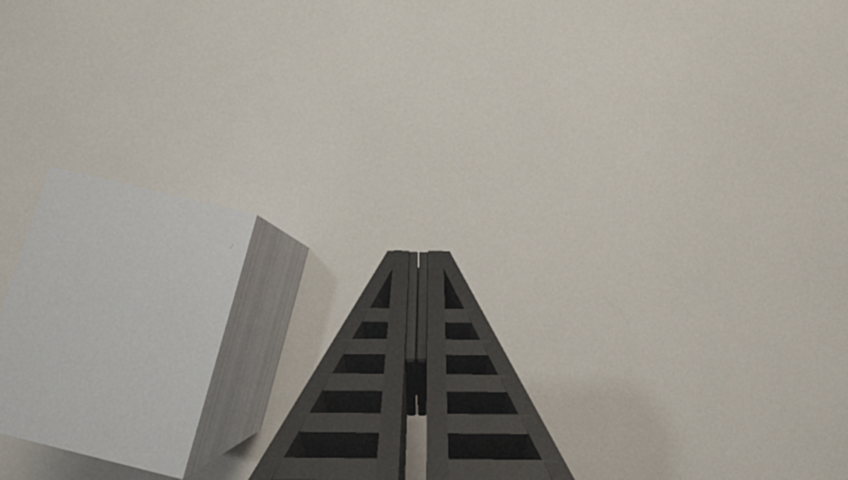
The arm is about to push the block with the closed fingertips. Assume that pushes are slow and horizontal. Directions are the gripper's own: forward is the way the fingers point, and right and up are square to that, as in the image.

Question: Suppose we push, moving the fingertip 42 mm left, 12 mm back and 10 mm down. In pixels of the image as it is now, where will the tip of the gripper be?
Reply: [214, 356]

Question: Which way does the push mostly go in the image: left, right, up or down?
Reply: left

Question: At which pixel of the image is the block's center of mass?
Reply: [171, 317]

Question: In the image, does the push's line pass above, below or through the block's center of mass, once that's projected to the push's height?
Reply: Below it

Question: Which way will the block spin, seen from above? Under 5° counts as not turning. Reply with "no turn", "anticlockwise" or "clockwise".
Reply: clockwise
